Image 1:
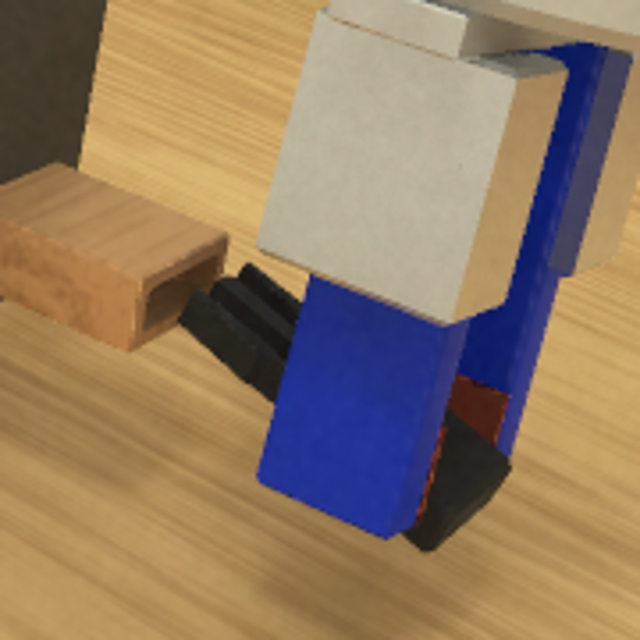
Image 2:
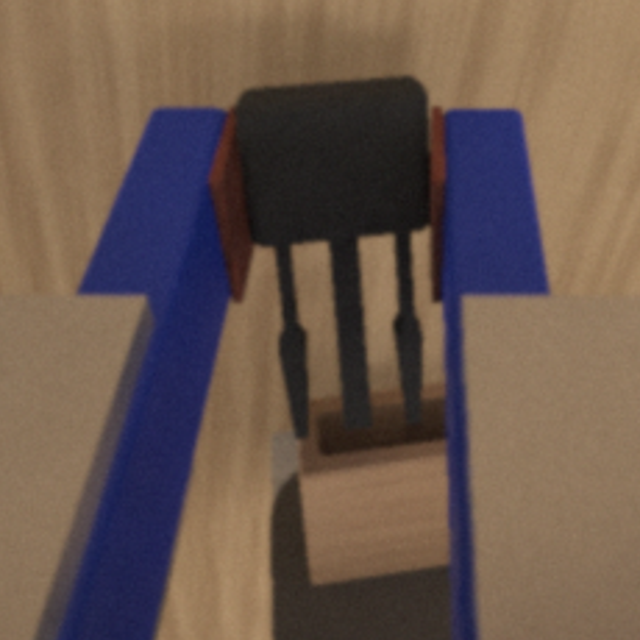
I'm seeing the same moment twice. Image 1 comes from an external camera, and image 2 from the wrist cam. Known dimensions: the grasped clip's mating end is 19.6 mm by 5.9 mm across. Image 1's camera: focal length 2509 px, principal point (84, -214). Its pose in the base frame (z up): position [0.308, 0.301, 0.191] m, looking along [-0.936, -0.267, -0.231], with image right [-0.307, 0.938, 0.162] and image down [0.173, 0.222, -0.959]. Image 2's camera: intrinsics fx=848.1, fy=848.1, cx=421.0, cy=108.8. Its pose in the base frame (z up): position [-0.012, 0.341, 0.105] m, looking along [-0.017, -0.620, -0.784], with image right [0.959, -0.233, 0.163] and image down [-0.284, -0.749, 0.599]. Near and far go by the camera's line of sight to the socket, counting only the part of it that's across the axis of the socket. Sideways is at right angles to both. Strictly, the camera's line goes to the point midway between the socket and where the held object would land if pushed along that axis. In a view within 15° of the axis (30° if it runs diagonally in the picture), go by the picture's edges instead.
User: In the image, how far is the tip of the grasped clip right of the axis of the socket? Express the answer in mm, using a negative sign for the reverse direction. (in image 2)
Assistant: -4.3
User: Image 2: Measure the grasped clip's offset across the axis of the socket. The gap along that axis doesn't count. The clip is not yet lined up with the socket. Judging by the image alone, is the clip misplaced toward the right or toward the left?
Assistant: Toward the left
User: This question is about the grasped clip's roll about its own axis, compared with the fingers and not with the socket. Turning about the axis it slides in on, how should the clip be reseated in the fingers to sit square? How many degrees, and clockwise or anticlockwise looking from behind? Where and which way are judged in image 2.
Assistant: 8 degrees clockwise
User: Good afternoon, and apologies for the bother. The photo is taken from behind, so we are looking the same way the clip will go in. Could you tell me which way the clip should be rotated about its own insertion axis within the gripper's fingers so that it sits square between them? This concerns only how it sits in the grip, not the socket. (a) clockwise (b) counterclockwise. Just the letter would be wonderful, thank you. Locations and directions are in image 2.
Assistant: a
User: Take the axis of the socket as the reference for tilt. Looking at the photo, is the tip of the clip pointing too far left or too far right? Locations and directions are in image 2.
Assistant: It's pointing too far right.
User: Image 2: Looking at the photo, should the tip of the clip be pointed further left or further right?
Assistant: It should be pointed further left.
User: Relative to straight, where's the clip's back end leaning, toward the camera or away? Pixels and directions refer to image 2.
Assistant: It's leaning away from the camera.
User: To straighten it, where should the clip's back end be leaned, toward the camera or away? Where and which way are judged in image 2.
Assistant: It should be leaned toward the camera.
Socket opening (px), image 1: (181, 292)
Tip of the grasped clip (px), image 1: (213, 290)
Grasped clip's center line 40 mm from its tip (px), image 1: (424, 468)
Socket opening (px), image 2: (387, 425)
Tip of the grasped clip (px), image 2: (357, 417)
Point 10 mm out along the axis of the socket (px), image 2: (388, 383)
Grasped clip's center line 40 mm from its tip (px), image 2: (336, 154)
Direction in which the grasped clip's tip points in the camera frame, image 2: [0.04, 0.95, 0.31]
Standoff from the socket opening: 3.0 mm
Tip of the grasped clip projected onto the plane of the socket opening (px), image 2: (357, 429)
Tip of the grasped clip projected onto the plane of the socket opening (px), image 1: (196, 283)
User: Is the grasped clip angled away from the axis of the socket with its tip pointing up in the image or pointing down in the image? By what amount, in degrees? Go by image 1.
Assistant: Up, 17°
